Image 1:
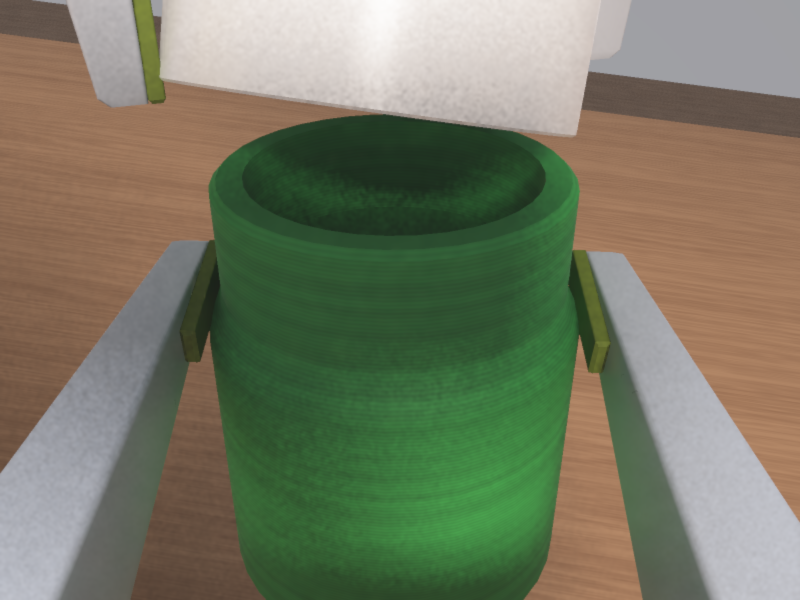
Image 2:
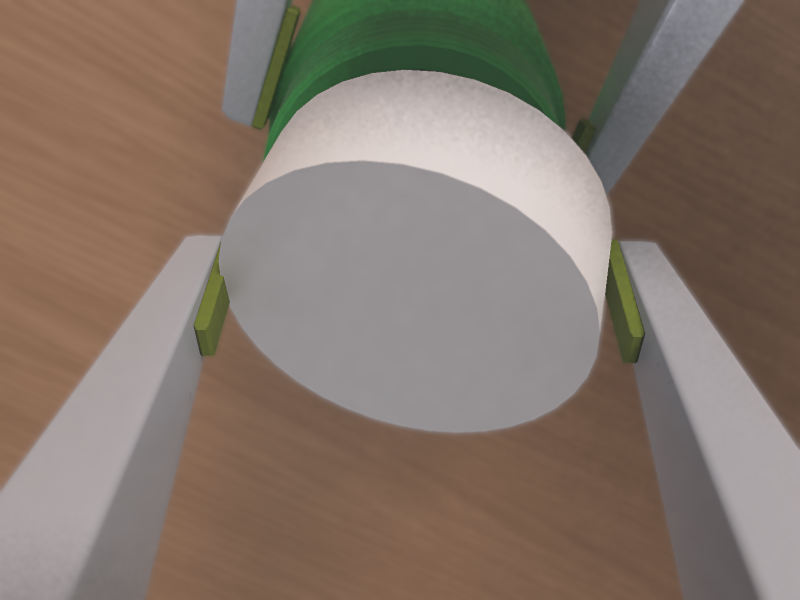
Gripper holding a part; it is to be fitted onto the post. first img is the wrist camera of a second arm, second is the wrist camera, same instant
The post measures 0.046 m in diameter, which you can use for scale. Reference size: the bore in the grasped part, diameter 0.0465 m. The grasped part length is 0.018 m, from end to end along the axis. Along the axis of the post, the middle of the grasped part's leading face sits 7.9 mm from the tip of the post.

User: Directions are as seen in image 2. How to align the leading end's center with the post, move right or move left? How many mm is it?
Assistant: 2.7 mm left

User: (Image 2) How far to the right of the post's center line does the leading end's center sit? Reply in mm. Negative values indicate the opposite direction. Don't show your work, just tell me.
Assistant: 2.7

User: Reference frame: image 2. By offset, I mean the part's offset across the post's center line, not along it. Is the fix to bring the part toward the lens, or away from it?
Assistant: Toward the lens, 0.8 mm.

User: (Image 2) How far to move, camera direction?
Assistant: 0.8 mm toward the camera.

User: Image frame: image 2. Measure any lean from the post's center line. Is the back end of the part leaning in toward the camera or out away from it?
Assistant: away

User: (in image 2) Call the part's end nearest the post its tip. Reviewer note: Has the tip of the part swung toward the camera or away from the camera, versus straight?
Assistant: The tip has swung 13° toward the camera.

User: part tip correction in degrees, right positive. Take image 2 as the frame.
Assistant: -13
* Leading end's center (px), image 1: (370, 108)
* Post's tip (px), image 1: (394, 169)
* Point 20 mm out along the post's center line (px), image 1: (393, 1)
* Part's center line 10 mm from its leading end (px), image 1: (381, 21)
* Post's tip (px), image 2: (414, 194)
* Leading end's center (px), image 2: (433, 224)
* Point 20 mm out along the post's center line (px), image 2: (413, 264)
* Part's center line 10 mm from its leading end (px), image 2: (417, 273)
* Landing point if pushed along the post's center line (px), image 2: (433, 198)
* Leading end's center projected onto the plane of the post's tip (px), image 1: (371, 170)

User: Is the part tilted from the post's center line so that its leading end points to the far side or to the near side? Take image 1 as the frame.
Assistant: Near side

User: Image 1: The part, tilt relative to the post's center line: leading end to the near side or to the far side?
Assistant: Near side

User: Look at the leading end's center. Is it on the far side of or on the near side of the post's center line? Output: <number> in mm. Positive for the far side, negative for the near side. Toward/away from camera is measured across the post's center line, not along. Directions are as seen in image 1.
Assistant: -0.2

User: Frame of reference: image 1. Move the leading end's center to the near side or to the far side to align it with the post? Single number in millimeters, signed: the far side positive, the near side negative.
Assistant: 0.2
